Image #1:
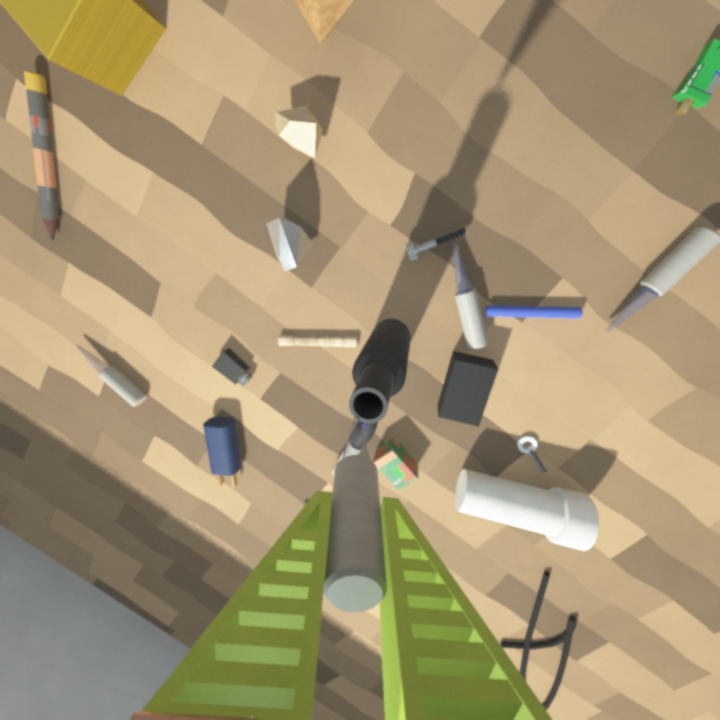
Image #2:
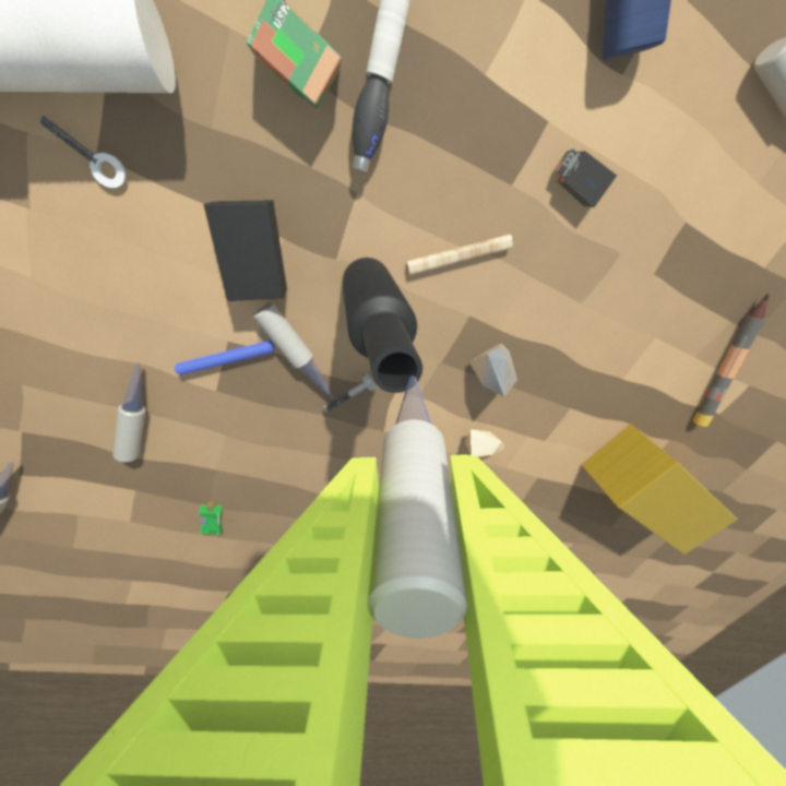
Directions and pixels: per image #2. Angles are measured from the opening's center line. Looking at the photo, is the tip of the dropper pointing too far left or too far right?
It's pointing too far right.
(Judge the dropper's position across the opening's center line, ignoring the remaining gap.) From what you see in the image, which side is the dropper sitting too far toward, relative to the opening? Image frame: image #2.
The right
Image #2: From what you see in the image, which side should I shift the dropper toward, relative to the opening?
The left
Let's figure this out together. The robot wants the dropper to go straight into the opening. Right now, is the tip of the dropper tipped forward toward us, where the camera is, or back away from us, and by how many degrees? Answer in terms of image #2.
Back away from us, 5 degrees.
